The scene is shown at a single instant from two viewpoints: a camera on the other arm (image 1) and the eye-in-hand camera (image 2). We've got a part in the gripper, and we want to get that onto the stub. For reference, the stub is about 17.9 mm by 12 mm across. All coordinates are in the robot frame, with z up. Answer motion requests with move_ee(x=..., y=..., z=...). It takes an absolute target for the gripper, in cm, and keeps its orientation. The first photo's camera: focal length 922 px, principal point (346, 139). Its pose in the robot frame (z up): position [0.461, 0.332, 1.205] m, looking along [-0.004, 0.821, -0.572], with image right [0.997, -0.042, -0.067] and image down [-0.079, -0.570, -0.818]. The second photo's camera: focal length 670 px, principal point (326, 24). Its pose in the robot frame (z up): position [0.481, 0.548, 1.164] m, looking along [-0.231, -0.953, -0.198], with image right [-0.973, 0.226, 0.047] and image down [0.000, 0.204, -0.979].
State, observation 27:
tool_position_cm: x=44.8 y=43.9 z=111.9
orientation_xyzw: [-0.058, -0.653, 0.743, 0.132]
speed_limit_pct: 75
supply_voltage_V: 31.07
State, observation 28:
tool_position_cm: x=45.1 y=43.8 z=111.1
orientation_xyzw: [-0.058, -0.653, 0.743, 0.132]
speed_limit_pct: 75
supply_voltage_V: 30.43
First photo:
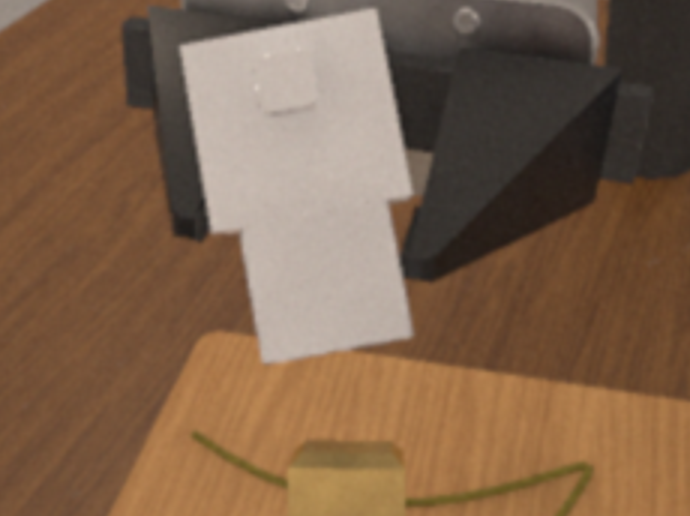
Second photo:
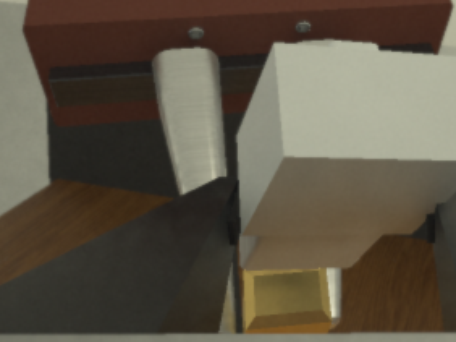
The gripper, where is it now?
x=45.1 y=43.8 z=111.1
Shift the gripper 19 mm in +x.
move_ee(x=47.0, y=43.8, z=111.1)
